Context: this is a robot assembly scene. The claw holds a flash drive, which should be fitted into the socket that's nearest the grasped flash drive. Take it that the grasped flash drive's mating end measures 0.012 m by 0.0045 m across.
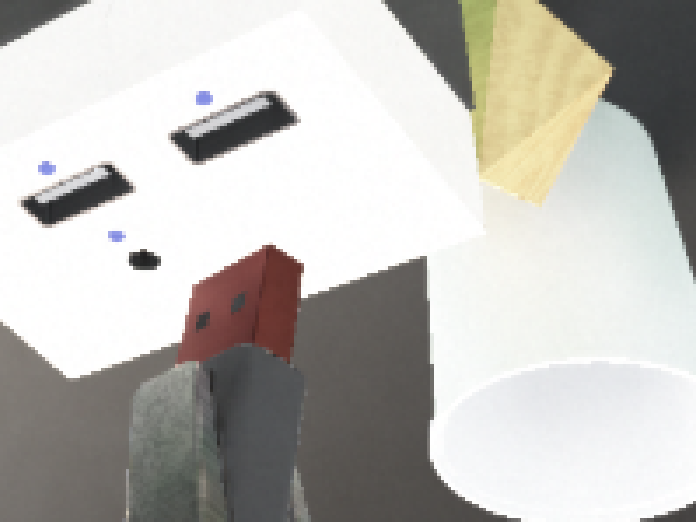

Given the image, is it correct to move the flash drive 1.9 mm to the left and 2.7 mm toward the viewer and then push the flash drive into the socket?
No. Swing the flash drive's tail end 7.4° to the right and 4.7° toward the viewer, pivoting on its tip. Turn it 16.8° clockwise, as seen from its tail end. Then make that move, and guide it straight in.
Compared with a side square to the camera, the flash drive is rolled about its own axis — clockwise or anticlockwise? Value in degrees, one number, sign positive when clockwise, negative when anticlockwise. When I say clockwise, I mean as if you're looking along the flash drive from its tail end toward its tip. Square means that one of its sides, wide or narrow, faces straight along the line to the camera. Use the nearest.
34.4
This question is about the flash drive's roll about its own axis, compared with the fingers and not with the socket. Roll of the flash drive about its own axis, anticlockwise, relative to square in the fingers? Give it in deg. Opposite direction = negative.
16.6
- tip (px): [247, 273]
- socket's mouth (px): [232, 128]
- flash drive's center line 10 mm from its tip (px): [231, 362]
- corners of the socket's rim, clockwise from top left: [168, 135], [271, 90], [297, 120], [195, 163]
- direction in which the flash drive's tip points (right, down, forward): [0.24, -0.73, 0.64]
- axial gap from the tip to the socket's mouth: 16.9 mm
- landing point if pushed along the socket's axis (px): [249, 146]
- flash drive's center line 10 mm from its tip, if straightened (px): [245, 359]
